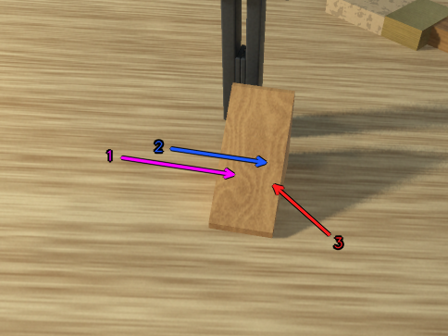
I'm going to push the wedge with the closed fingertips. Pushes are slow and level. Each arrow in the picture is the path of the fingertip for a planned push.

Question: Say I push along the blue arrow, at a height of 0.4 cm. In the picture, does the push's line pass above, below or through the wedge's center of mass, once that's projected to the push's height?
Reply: Above it

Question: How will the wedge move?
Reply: It slides, and turns clockwise by about 35° (seen from above).
